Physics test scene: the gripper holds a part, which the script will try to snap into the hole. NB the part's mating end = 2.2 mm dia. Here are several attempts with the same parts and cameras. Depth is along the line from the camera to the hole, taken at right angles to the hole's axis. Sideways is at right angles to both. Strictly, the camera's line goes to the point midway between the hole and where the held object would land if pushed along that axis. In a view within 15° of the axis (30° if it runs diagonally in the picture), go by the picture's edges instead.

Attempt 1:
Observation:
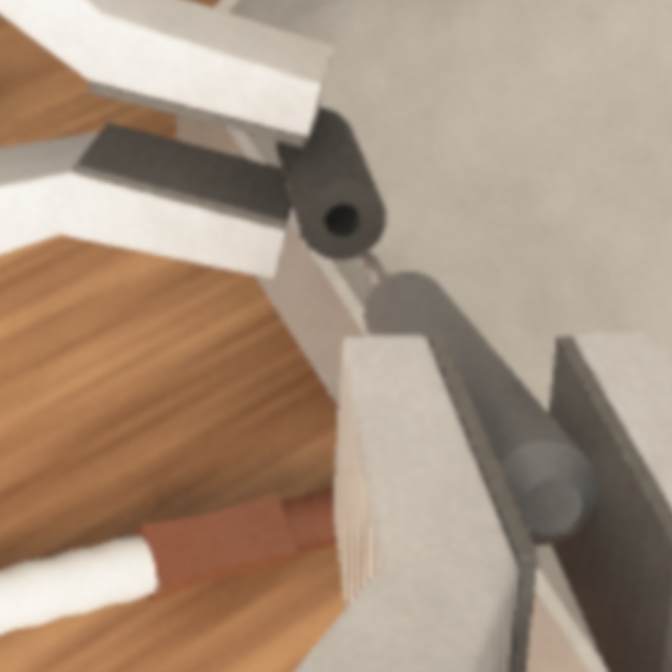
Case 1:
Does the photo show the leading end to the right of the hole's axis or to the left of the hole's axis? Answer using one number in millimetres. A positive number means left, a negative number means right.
-0.8
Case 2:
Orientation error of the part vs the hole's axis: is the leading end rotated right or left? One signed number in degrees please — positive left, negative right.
+7
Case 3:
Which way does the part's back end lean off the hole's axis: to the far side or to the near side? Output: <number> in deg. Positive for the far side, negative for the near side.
-6
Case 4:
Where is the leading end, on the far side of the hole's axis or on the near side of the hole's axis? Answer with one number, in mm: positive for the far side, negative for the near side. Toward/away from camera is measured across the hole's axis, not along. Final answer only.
-1.8
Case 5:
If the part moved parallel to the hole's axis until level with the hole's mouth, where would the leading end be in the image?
[344, 205]

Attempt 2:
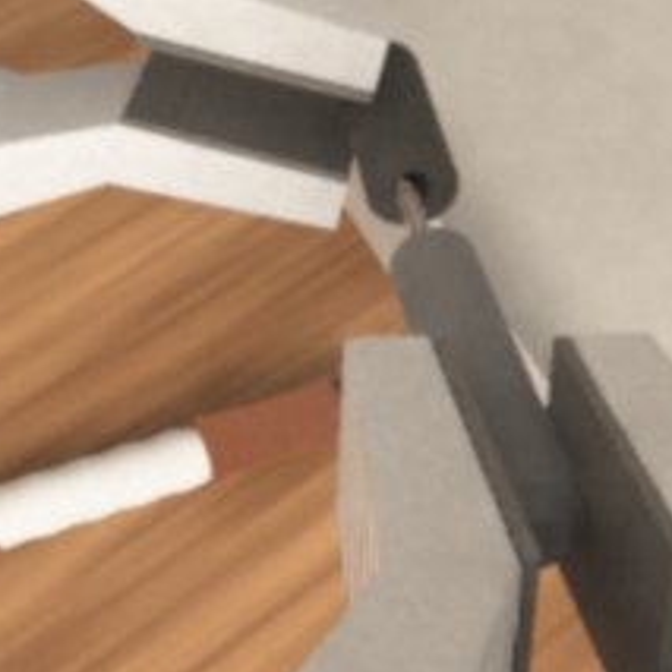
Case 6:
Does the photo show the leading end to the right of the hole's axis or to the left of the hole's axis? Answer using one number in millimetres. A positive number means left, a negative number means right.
+0.9
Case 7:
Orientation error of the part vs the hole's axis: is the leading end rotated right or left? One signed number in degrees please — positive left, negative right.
+2
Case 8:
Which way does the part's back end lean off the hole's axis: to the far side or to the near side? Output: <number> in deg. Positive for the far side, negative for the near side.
-7
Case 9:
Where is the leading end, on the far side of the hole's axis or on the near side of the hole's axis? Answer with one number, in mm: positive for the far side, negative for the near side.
-3.7
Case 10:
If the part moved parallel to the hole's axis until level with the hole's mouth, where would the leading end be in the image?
[396, 164]

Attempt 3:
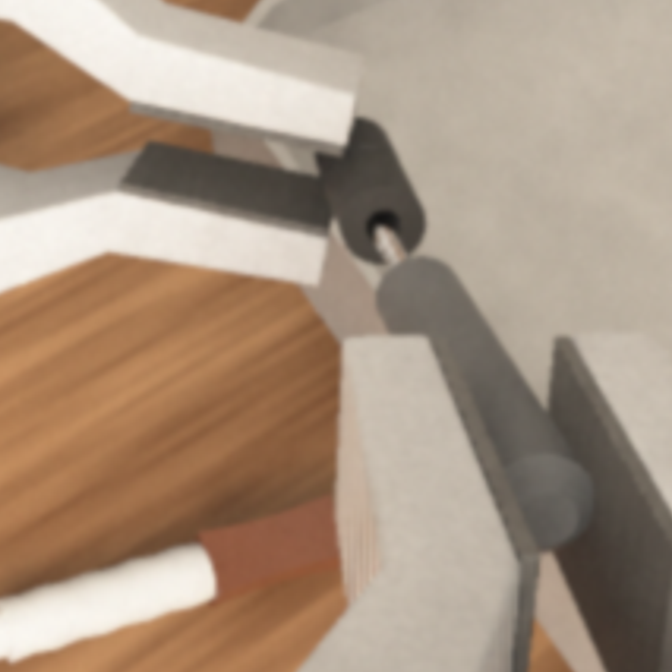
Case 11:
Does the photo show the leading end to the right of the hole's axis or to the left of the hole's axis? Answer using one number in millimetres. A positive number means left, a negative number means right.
+0.6
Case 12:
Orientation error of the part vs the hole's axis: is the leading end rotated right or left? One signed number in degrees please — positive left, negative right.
+3
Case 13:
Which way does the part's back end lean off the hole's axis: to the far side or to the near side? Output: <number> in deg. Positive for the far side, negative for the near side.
-2
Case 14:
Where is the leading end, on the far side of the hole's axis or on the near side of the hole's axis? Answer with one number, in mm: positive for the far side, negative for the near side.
-8.4
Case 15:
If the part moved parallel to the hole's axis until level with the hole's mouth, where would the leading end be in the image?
[354, 169]

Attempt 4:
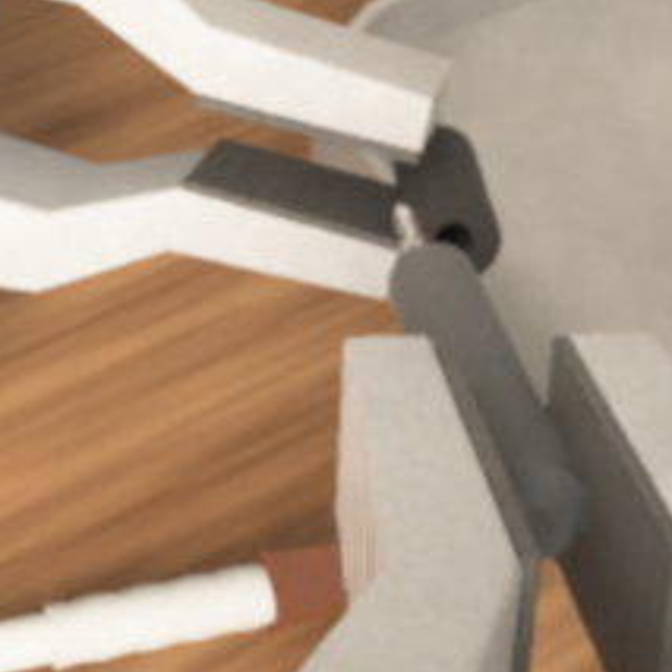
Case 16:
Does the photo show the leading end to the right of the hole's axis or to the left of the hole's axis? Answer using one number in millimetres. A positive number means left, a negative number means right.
+5.2
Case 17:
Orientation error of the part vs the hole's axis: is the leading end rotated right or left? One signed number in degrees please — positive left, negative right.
+6
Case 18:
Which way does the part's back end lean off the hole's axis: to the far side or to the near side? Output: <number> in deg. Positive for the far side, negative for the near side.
+3
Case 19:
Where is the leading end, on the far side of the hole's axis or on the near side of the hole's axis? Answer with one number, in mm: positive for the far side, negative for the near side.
-8.2
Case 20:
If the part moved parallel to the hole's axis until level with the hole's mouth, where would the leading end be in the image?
[393, 184]

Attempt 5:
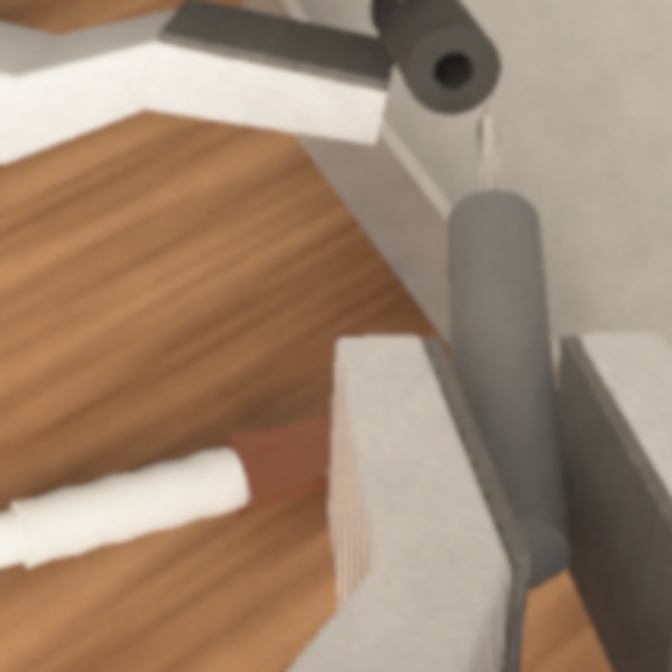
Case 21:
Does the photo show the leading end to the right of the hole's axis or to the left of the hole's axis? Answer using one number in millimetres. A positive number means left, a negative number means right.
-1.4
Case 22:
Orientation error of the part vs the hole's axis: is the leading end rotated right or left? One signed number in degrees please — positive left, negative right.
-10
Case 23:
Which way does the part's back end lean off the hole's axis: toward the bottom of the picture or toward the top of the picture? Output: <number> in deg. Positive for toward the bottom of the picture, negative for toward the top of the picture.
+17
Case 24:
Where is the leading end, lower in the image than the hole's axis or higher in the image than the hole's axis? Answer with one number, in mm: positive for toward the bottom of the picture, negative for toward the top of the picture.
+0.6
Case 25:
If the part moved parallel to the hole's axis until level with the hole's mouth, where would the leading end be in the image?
[465, 76]

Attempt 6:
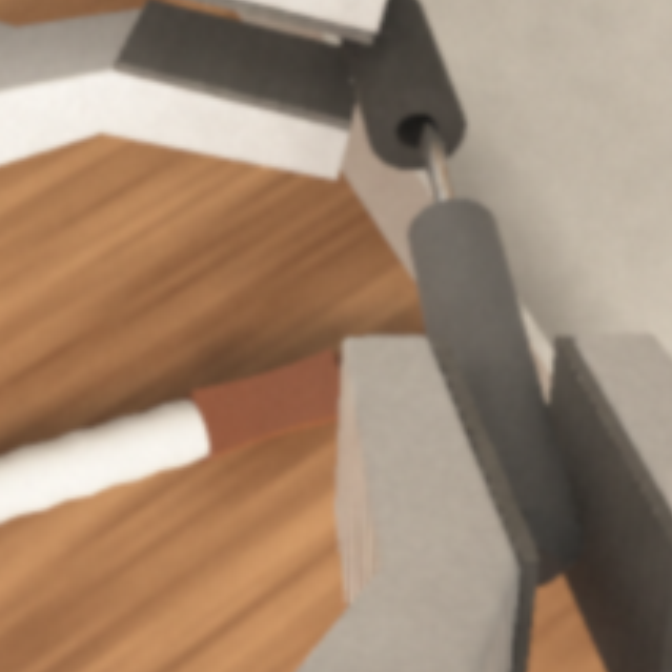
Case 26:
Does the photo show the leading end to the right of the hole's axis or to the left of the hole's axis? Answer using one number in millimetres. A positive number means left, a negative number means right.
-1.2
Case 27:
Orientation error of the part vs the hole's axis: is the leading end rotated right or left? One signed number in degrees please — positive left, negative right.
-3
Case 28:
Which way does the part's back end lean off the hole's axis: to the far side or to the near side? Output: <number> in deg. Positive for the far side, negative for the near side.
+1
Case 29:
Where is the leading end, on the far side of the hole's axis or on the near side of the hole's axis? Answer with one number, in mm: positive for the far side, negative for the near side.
-0.7
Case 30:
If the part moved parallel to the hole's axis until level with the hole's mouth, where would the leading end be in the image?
[426, 122]

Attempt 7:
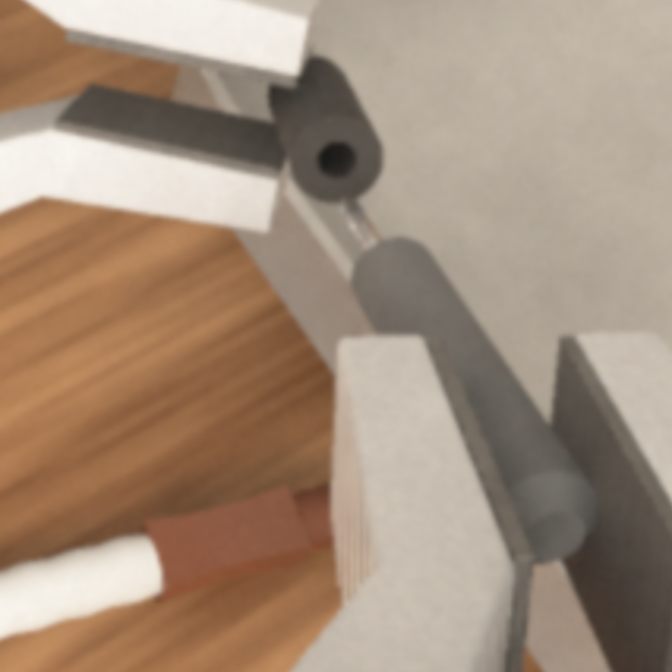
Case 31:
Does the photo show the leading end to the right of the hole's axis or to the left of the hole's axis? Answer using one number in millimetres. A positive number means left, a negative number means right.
+0.9
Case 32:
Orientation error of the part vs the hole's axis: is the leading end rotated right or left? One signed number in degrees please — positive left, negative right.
+5
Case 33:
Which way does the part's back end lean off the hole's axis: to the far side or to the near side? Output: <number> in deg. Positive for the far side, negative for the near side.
+7
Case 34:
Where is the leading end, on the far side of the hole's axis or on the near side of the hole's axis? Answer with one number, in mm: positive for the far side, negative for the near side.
+1.9
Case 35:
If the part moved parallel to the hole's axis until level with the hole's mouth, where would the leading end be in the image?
[335, 177]

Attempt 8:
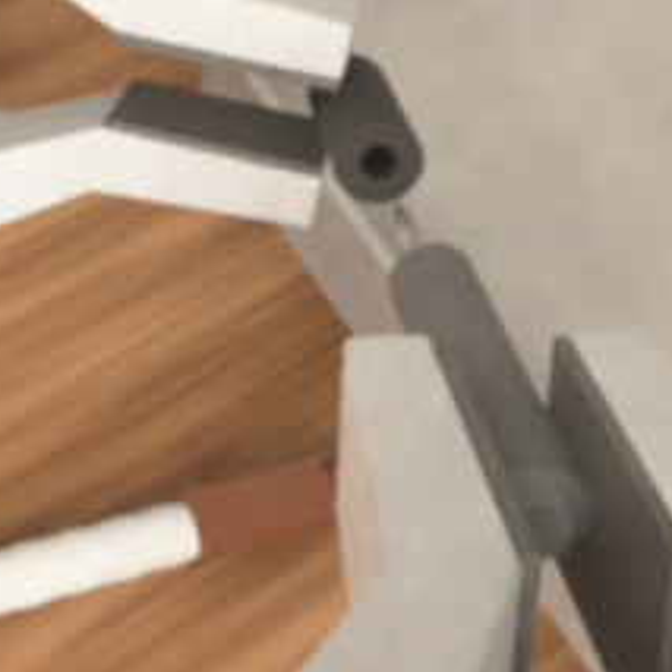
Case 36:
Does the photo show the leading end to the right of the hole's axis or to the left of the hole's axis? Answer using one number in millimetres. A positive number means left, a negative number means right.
0.0
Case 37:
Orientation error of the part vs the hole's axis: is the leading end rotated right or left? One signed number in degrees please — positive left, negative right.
0
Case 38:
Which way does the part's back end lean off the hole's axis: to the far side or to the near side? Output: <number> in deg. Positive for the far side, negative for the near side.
0
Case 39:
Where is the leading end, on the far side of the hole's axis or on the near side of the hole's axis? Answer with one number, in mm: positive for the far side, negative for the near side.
0.0
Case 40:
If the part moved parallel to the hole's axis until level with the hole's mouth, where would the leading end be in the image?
[379, 163]
